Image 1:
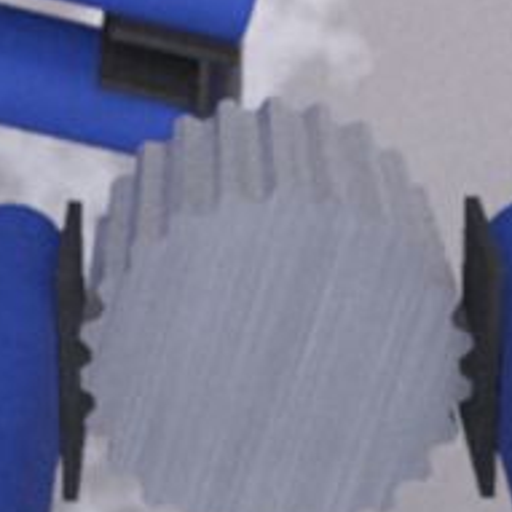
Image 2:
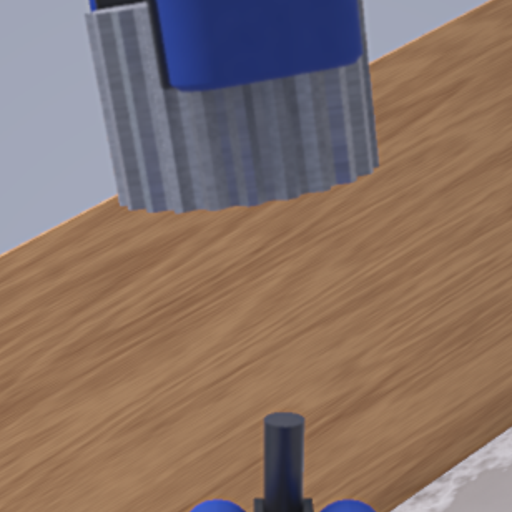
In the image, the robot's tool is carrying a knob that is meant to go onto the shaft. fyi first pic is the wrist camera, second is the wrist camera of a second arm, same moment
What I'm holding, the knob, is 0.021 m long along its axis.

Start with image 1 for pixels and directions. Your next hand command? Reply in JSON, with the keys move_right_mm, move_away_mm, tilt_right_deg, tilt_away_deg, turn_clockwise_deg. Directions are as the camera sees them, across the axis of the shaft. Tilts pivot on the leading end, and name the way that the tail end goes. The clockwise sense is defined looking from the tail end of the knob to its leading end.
{"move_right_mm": -5.1, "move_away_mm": 3.3, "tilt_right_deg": -2, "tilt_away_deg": 8, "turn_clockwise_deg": 0}
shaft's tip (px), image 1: [217, 135]
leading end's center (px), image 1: [266, 260]
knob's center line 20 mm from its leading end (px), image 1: [274, 366]
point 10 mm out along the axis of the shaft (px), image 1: [214, 184]
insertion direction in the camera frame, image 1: [0.02, -0.45, 0.89]
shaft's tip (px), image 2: [284, 419]
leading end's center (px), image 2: [248, 181]
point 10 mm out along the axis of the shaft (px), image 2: [285, 341]
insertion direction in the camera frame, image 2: [0.00, 0.93, 0.37]
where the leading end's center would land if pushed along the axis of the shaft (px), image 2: [248, 407]
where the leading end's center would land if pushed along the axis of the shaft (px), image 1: [267, 108]
